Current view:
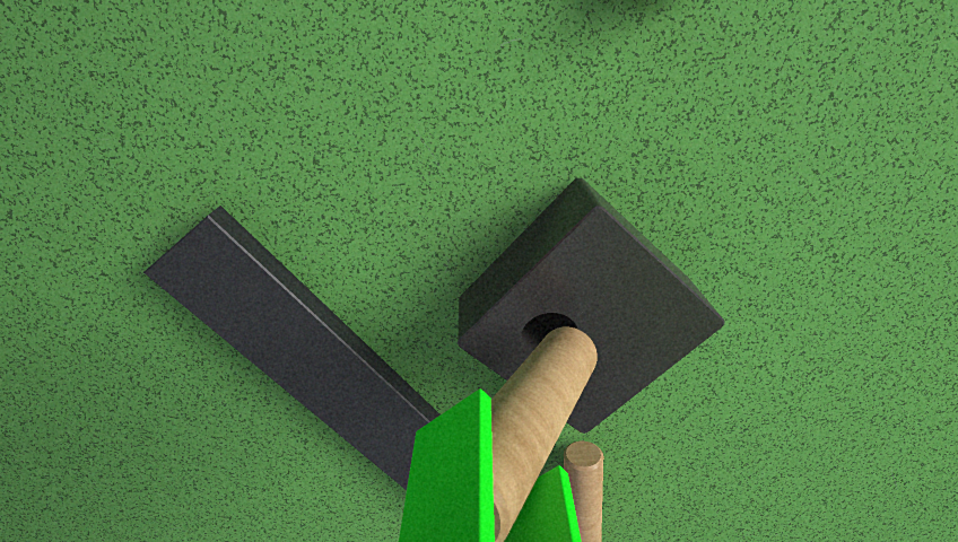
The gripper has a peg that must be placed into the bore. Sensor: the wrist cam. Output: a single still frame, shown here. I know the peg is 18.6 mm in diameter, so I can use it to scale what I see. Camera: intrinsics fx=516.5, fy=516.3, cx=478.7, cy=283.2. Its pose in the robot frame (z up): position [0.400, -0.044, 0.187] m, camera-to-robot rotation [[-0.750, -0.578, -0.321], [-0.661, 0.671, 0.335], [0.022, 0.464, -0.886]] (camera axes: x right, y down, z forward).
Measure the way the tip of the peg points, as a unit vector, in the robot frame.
[-0.45, -0.12, -0.89]
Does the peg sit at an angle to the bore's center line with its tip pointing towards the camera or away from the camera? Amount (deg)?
19° away
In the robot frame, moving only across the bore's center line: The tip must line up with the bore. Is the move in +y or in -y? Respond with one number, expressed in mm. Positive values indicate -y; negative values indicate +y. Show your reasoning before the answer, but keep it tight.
Move right ≈ -5.2 mm, along [-0.53, -0.85, 0.00]
Move away from the camera ≈ 2.4 mm, along [-0.85, 0.53, 0.00]
y: -5.2 × -0.85 + 2.4 × 0.53 = 5.7 mm
So: -5.7
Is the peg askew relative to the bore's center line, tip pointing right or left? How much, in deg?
20° right
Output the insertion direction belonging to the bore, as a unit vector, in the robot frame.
[0.00, 0.00, -1.00]
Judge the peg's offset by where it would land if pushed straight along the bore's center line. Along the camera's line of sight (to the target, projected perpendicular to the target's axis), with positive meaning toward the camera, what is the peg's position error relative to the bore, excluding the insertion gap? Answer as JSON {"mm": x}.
{"mm": 2.4}
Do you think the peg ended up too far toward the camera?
Yes
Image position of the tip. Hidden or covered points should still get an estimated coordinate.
[569, 352]
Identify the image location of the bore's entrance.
[549, 337]
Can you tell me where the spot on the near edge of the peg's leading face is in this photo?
[566, 329]
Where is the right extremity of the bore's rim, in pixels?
[578, 330]
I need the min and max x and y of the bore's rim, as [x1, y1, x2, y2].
[520, 312, 578, 361]
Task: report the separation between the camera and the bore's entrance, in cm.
18.7 cm
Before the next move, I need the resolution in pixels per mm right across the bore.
2.8
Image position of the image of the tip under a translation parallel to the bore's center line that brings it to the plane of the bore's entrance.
[562, 328]
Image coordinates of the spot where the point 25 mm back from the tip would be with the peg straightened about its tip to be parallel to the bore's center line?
[584, 403]
